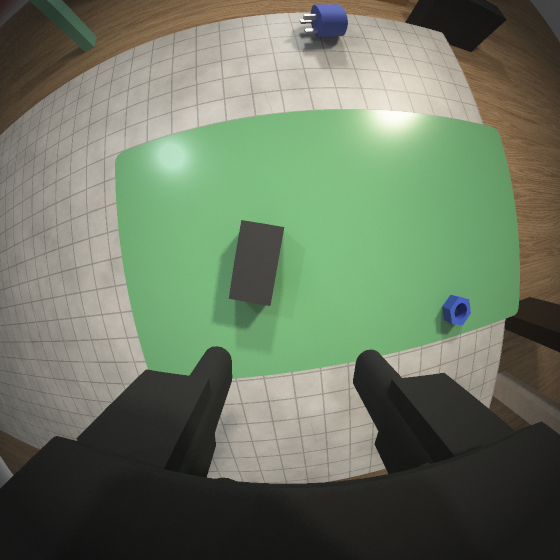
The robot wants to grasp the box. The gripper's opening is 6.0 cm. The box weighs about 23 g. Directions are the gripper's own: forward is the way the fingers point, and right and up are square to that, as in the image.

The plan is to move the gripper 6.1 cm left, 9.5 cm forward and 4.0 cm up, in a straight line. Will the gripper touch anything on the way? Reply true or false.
false

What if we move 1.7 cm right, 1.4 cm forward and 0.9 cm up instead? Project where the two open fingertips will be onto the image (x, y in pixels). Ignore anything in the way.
[269, 342] and [377, 342]

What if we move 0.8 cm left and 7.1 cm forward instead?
[238, 324] and [317, 327]
